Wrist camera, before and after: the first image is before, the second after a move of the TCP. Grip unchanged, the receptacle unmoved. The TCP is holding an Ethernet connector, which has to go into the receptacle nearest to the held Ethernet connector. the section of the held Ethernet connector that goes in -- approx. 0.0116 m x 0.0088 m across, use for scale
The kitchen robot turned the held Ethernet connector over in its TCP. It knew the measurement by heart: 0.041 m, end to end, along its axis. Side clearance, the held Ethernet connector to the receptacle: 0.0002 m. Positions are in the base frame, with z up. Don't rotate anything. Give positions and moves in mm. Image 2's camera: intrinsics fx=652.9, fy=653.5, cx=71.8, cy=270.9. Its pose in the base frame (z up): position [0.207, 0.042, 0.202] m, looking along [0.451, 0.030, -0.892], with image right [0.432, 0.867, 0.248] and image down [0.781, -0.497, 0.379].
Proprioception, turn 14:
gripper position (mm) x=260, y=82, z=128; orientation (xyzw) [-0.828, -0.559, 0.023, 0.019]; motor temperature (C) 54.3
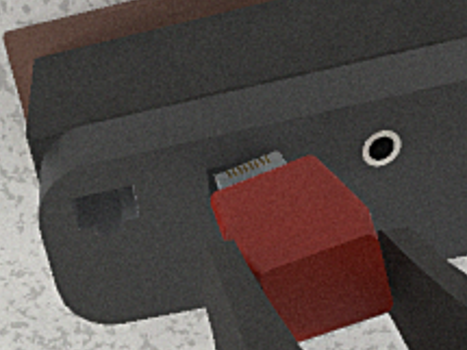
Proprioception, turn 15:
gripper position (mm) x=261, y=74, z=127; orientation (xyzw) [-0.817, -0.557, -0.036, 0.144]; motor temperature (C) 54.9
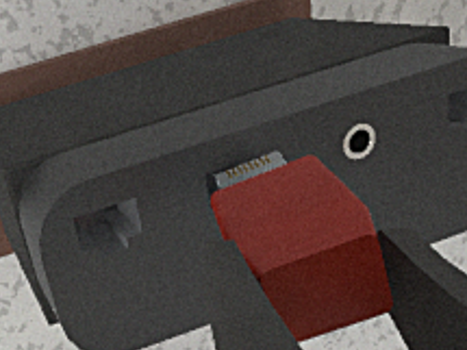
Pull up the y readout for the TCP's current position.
74
